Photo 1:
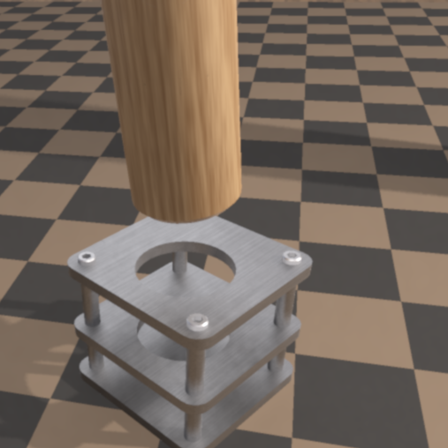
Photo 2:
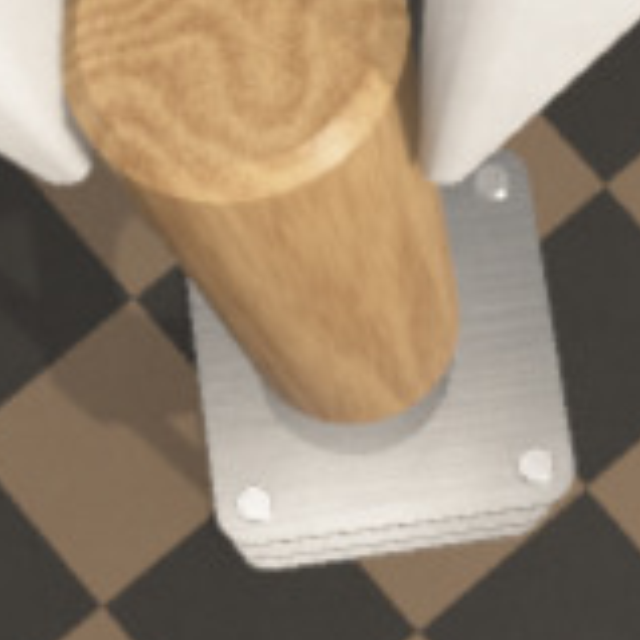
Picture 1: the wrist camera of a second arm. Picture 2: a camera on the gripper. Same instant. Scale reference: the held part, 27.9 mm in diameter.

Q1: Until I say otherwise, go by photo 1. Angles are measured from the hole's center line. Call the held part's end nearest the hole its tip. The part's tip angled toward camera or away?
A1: away
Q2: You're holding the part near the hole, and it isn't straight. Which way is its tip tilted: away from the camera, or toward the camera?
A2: away
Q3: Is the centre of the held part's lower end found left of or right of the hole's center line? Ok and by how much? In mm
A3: 0.0 mm
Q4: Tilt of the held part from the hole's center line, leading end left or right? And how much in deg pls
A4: right, 6°
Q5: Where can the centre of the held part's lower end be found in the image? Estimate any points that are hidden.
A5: (186, 198)
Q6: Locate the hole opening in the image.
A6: (184, 267)
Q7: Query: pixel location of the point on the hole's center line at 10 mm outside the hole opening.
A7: (185, 236)
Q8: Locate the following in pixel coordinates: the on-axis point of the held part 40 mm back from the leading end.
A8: (171, 37)
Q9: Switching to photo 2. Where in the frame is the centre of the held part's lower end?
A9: (353, 323)
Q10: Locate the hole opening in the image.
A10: (354, 357)
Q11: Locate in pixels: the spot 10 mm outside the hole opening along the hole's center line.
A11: (353, 342)
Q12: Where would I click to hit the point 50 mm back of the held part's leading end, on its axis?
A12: (298, 192)
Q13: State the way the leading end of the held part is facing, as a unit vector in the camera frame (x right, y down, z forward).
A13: [0.11, 0.17, 0.98]
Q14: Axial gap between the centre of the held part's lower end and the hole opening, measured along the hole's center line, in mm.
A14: 21.3 mm
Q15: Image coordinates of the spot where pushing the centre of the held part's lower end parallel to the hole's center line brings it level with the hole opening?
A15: (354, 357)
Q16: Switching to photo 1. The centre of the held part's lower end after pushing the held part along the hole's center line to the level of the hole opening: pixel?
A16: (184, 267)
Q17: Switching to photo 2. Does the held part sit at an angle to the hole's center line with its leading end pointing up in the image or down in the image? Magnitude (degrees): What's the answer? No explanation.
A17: down, 2°
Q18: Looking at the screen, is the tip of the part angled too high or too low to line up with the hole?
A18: Too low
